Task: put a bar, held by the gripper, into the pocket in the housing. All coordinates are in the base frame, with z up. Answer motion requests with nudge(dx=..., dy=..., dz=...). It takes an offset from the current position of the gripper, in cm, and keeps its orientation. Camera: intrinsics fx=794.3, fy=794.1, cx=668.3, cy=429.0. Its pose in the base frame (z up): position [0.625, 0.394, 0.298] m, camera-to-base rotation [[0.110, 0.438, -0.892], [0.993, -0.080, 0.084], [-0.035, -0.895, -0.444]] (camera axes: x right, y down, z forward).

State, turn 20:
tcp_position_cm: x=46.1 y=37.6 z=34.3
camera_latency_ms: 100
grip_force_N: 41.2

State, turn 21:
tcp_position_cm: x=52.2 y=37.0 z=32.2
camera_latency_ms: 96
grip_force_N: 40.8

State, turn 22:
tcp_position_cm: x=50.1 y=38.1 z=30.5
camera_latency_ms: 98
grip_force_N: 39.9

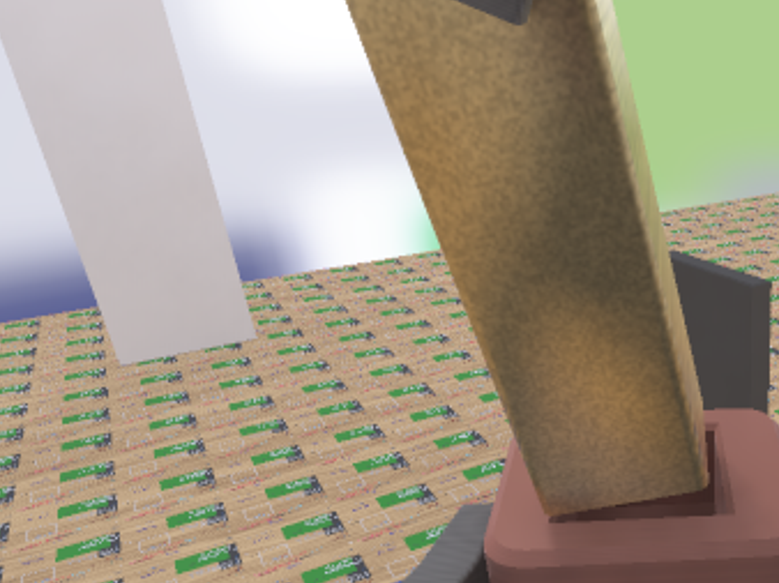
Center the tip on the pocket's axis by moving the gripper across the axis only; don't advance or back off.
nudge(dx=-0.3, dy=0.3, dz=0.0)
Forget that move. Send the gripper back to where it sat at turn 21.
nudge(dx=2.1, dy=-1.1, dz=1.7)
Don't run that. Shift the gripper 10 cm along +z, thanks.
nudge(dx=0.0, dy=0.0, dz=10.0)
